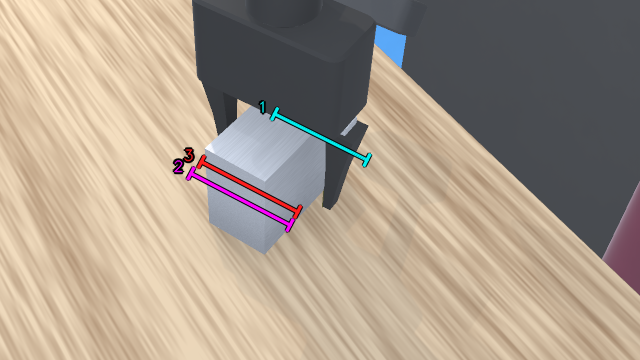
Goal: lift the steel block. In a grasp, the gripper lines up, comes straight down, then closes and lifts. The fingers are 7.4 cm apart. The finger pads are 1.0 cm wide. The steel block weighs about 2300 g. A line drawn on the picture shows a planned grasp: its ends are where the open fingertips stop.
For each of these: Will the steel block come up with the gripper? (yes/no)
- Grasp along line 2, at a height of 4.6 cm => no
